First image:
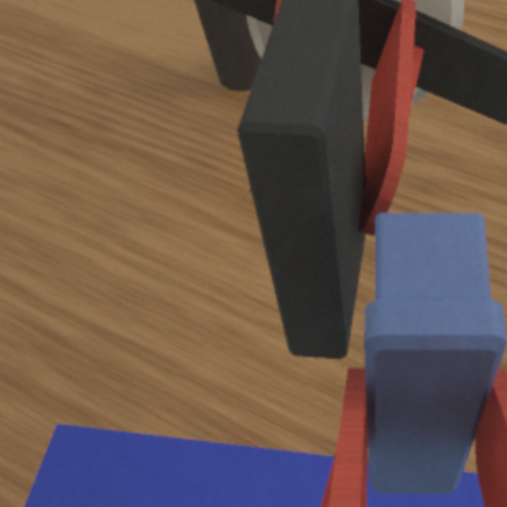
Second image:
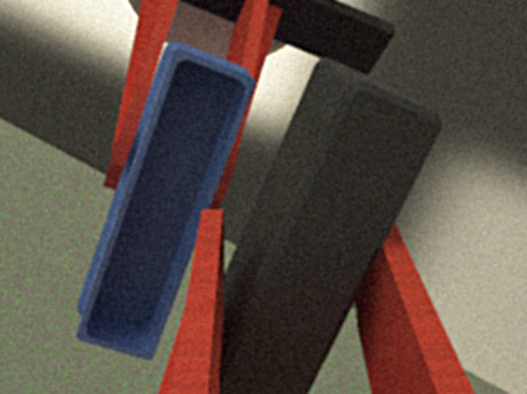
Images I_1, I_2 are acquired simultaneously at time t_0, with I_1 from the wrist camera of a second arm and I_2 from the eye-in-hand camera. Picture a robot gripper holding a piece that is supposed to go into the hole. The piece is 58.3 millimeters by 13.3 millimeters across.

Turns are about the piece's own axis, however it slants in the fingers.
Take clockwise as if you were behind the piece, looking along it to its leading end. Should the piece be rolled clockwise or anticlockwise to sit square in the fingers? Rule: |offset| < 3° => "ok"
Anticlockwise
